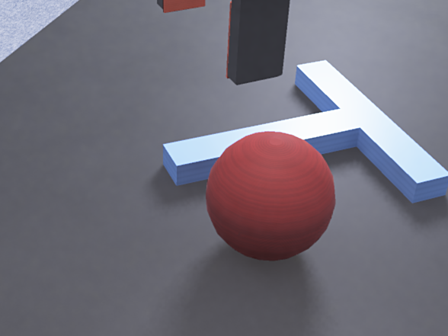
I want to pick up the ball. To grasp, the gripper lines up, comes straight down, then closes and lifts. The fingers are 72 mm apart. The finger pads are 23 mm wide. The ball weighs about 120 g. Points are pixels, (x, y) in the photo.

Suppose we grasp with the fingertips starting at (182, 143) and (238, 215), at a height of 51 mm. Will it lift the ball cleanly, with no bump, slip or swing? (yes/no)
no
